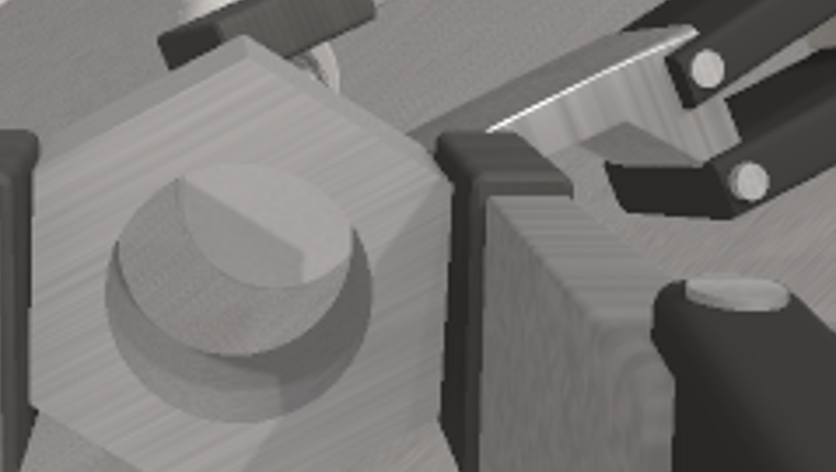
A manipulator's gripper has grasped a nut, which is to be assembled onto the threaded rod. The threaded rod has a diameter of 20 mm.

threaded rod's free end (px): (276, 197)
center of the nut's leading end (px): (235, 242)
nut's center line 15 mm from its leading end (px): (238, 288)
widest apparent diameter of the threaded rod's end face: 187 px
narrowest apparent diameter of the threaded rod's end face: 182 px
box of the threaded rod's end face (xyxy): [183, 105, 370, 287]
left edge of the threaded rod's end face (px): (183, 197)
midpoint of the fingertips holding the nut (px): (236, 269)
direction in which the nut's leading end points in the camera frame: [0.00, -0.14, 0.99]
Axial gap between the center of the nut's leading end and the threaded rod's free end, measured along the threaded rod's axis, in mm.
Hard to tell from nearly end-on: probably 9 to 25 mm. A look from the side would help.
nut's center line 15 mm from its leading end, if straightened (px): (238, 288)
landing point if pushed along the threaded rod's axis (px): (232, 208)
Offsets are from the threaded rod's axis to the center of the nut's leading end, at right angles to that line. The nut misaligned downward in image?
Yes
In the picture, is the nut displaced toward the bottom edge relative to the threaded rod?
Yes
